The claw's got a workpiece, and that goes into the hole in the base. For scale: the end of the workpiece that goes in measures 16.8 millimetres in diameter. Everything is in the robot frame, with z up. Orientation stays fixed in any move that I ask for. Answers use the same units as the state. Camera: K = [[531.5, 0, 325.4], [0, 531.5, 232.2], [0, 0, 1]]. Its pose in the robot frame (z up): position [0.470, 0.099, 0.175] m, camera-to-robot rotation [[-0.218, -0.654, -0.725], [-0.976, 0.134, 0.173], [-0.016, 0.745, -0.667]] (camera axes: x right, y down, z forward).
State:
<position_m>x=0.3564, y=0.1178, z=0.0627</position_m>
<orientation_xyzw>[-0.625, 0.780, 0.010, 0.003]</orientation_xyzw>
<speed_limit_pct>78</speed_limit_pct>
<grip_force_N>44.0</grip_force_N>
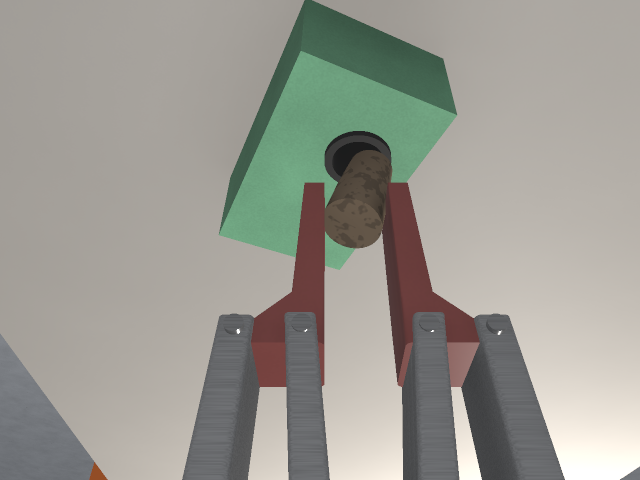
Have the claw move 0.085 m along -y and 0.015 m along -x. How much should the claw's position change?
x=-0.0150, y=-0.0850, z=0.0000
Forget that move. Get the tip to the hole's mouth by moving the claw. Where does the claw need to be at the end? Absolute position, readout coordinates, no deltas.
x=0.3571, y=0.1220, z=0.0590
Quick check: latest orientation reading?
[-0.625, 0.780, 0.010, 0.003]
